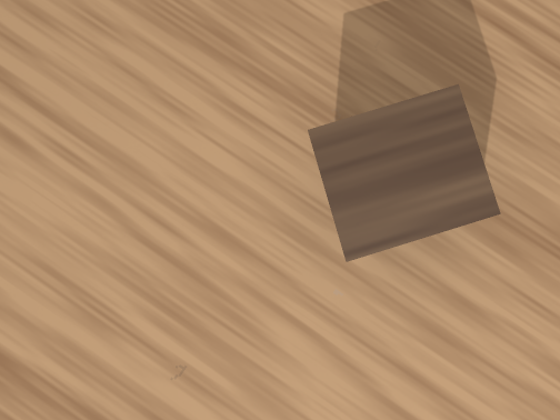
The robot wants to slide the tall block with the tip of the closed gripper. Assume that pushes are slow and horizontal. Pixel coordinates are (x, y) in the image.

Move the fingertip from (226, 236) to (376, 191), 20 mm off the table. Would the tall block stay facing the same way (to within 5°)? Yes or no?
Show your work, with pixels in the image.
In the image, it goes mostly right.
The center of mass is at (403, 180).
The push's line passes through the center of mass.
Pushing right, through the center of mass, slides it with almost no turn.
Answer: Yes
